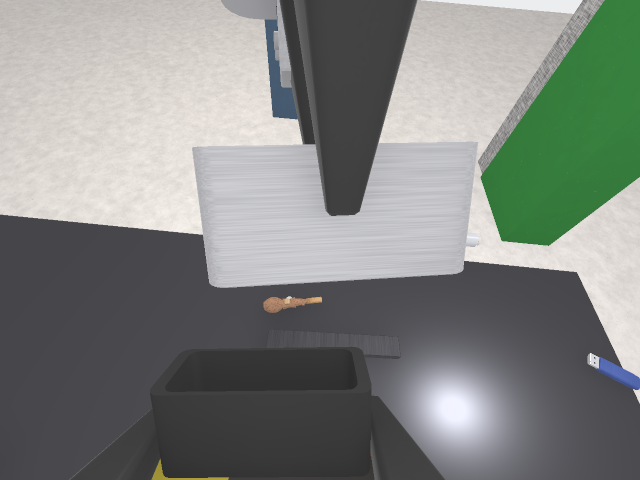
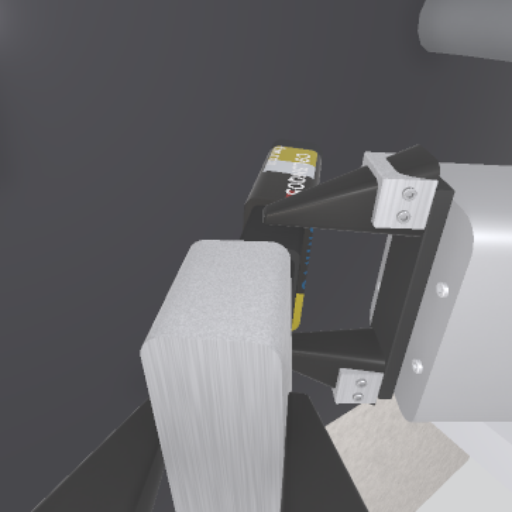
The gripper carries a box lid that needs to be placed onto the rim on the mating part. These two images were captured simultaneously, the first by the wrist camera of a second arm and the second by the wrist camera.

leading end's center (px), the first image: [334, 264]
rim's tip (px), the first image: [265, 368]
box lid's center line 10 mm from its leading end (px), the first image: [334, 225]
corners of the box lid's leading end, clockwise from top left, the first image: [226, 256], [424, 246], [471, 273], [204, 289]
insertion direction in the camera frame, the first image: [0.02, 0.98, 0.20]
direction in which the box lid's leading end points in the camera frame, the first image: [0.02, 0.97, 0.26]
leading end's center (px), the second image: [245, 339]
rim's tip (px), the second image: [262, 315]
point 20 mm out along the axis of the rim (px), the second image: [249, 364]
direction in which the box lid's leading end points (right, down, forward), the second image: [0.10, -0.41, 0.90]
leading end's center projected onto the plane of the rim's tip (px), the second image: [265, 268]
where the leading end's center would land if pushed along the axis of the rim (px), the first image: [335, 366]
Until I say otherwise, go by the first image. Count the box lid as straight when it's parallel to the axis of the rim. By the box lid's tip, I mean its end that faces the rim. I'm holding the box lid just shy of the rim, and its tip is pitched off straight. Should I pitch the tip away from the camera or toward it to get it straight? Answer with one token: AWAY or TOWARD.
TOWARD
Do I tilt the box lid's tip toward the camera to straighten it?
Yes.
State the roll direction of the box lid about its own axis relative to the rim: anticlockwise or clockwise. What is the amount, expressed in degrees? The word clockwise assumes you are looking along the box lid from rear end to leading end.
anticlockwise, 6 degrees
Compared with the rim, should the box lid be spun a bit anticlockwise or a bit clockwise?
clockwise
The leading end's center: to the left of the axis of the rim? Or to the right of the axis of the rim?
right
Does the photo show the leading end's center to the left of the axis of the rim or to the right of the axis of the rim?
right
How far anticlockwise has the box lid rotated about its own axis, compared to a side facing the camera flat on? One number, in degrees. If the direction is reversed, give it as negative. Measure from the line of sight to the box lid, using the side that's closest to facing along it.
9
